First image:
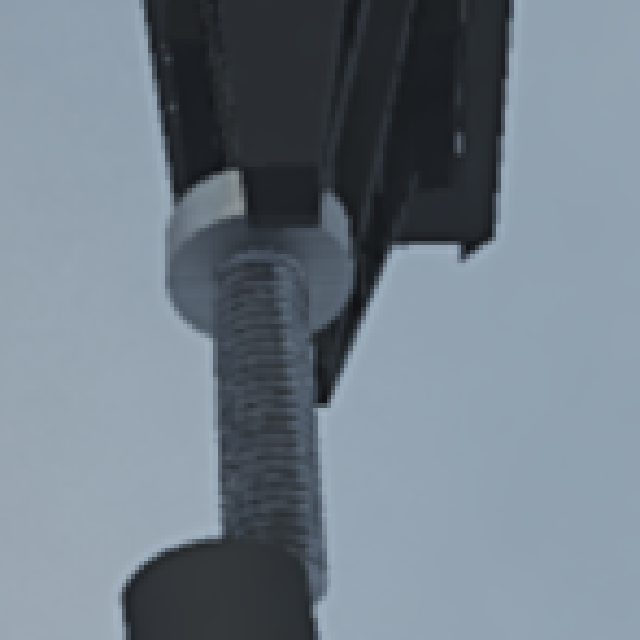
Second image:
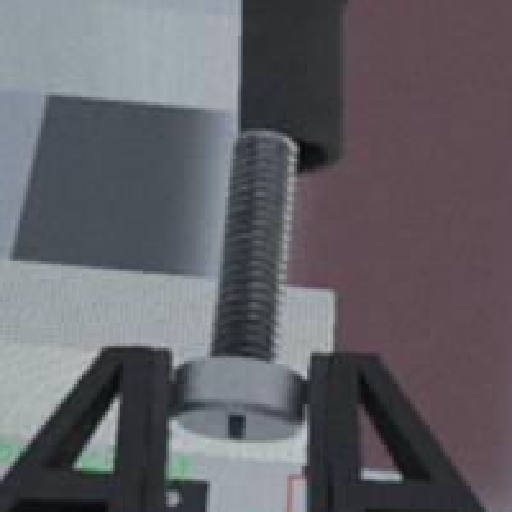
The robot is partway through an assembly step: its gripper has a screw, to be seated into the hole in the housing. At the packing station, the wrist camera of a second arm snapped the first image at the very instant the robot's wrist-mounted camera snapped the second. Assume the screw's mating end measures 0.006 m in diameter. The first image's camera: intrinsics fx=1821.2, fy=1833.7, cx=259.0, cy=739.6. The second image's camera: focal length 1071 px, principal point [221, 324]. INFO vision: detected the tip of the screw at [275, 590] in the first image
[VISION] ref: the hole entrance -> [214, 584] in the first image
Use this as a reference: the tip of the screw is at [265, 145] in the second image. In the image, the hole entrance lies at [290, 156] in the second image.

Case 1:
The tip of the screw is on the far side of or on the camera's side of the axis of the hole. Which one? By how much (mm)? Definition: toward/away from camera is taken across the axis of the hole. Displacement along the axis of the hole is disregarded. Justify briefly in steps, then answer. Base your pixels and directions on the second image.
The second image: tip at [265, 145], hole at [290, 156]
The first image: tip at [275, 590], hole at [214, 584]
Let g be the gap along the axis, d the offset away from the second image's camera, and s the offset to the right in the second image
s ≈ -2.4 mm
In the second image it looks -0.9 mm out along the axis: 0.91 g + 0.41 d + 0.01 s = -0.9
In the first image it looks 3.3 mm across the axis (right is positive): -1.0 d + 0.02 s = 3.3
Solving: g = 0.5 mm, d = -3.3 mm
=> 3.3 mm to the camera's side

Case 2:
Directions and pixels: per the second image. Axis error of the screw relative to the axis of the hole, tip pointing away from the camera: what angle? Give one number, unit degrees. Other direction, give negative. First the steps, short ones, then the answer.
If it were straight, the screw would be seen about 65° from end-on
It's seen about 60° from end-on
Its tail end leans 65 - 60 = 5° towards the camera, so its tip points away from the camera
=> 5

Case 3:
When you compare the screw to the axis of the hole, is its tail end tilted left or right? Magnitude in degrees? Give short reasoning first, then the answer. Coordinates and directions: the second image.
Tip at [265, 145]
20 mm back along its center line: [244, 349]
If it were straight, that would be at [261, 356]
The difference has a component of 16.8 px left
At about 11.57 px/mm, that's 16.8 / 11.57 = 1.5 mm
Its tail end leans asin(1.5 / 20) = 4° that way, so its tip points right
=> 4° left

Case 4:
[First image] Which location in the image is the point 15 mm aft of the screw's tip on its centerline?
[264, 379]

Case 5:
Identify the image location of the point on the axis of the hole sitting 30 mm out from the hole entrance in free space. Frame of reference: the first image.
[153, 158]

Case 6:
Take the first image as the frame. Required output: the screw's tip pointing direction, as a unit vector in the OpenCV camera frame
[0.04, 0.87, -0.50]

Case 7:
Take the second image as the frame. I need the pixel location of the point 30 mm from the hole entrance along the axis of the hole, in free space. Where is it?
[286, 471]

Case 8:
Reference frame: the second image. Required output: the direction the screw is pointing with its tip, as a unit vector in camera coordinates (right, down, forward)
[0.10, -0.93, 0.35]

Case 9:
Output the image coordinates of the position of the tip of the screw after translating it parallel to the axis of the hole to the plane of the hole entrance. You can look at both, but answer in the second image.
[265, 140]

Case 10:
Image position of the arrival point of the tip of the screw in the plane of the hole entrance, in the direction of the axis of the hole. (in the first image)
[276, 598]
